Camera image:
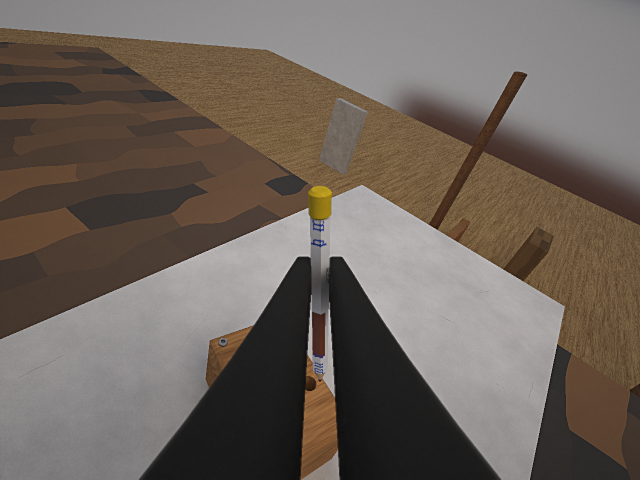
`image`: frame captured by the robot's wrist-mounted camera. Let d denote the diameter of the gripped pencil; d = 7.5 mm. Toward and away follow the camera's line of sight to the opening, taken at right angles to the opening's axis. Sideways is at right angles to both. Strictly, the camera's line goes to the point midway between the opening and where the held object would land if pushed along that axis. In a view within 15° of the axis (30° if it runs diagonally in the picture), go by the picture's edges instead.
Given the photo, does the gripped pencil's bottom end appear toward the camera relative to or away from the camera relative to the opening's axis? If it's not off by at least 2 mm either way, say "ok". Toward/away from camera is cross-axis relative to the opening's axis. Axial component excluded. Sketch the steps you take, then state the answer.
Leading end at (320, 381), opening at (308, 383)
Gap along the axis ≈ 29.8 mm
Pushed straight in, it lands at (305, 411)
Its miss has a component of 26.6 px toward the camera
Scale that way ≈ 1.77 px/mm
Offset = 26.6 / 1.77 = 15.0 mm
Final answer: toward

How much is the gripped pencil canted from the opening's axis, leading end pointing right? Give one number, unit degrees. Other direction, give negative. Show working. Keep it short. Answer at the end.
Leading end at (320, 381)
50 mm back along its center line: (320, 298)
If it were straight, that would be at (354, 310)
The difference has a component of 36.2 px left
At about 2.67 px/mm, that's 36.2 / 2.67 = 13.6 mm
Its upper end leans asin(13.6 / 50) = 16° that way, so its leading end points right
Final answer: 16
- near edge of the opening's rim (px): (305, 390)
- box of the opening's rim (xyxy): [300, 375, 316, 391]
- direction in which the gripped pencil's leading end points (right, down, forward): [0.00, 0.85, 0.53]
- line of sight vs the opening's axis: 32°
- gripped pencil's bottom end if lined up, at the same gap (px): (322, 352)
